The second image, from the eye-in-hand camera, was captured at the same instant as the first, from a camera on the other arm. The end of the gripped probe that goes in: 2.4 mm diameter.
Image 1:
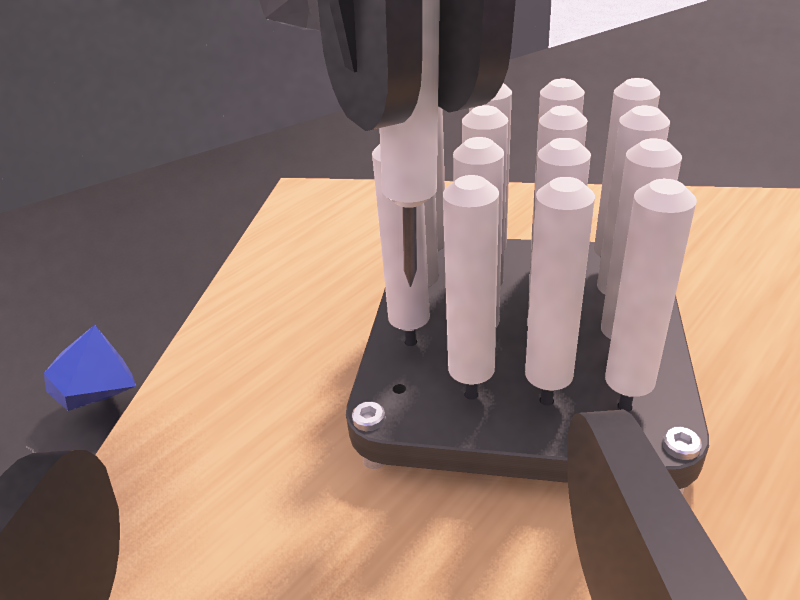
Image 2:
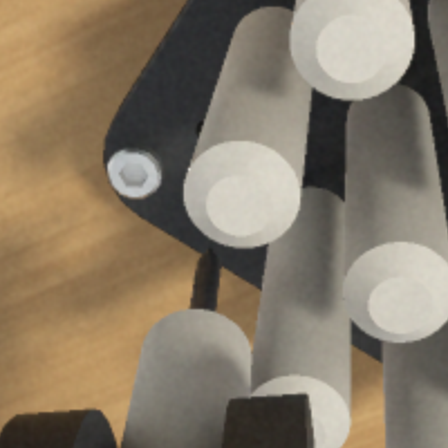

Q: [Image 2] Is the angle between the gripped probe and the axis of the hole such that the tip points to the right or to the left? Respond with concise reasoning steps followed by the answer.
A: Tip at (211, 249)
30 mm back along its center line: (186, 433)
If it were straight, that would be at (165, 432)
The difference has a component of 20.3 px to the right
At about 13.51 px/mm, that's 20.3 / 13.51 = 1.5 mm
Its rear end leans asin(1.5 / 30) = 3° that way, so its tip points to the left
So: left

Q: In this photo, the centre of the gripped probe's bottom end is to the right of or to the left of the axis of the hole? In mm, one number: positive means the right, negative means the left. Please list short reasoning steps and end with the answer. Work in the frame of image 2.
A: Tip at (211, 249), hole at (208, 130)
Gap along the axis ≈ 26.5 mm
Pushed straight in, it lands at (236, 147)
Its miss has a component of 31.8 px to the right
Scale that way ≈ 8.54 px/mm
Offset = 31.8 / 8.54 = 3.7 mm
So: 3.7

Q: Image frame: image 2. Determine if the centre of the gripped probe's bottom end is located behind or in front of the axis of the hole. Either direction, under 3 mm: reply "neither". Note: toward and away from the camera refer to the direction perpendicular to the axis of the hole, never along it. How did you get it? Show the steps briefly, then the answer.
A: Image 2: tip at (211, 249), hole at (208, 130)
Image 1: tip at (410, 286), hole at (399, 388)
Let g be the gap along the axis, d the offset away from image 2's camera, and s the offset to the right in image 2
s ≈ 3.7 mm
In image 2 it looks 10.9 mm out along the axis: 0.38 g + 0.93 d - 0.03 s = 10.9
In image 1 it looks 18.3 mm out along the axis: 0.71 g - 0.7 d + 0.04 s = 18.3
Solving: g = 26.5 mm, d = 1.0 mm
So: neither
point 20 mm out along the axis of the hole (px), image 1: (392, 313)
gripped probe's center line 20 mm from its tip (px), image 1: (409, 186)
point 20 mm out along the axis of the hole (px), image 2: (185, 201)
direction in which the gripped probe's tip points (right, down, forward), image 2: [0.00, -0.40, 0.92]
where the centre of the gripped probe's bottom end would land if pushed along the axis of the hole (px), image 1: (417, 390)

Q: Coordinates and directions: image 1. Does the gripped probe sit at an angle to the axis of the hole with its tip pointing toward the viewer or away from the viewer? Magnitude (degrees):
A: 1° toward

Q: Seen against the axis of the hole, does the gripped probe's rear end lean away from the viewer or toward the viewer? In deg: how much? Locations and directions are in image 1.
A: 1° away
